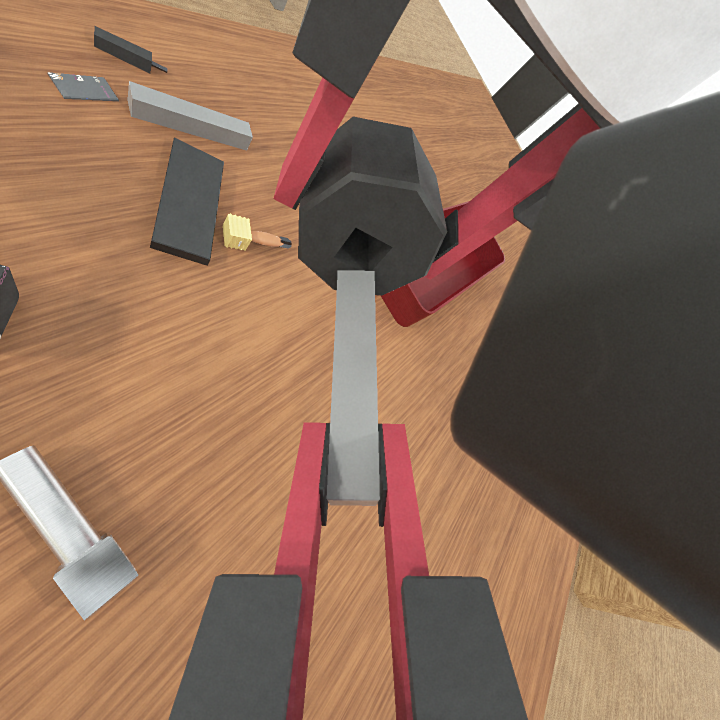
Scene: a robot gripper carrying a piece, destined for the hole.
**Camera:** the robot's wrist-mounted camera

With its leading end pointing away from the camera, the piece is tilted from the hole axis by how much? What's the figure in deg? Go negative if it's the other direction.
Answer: -2.0

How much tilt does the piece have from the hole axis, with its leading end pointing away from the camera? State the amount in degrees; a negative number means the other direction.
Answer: -2.0

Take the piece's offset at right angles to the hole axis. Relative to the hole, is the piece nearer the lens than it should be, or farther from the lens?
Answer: Farther

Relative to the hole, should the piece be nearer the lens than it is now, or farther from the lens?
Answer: Nearer

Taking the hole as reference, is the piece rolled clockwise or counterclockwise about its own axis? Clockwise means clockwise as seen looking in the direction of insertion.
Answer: Counterclockwise

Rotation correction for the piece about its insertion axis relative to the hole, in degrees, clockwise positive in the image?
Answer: +31.2

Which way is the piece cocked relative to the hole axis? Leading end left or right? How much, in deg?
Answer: 0.1° left
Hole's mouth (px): (362,252)
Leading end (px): (355,282)
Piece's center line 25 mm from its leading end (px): (355,327)
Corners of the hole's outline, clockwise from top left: (355,227), (392,247), (368,274), (333,257)
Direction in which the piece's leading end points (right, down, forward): [0.01, -0.87, 0.49]
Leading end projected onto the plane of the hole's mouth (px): (355,281)
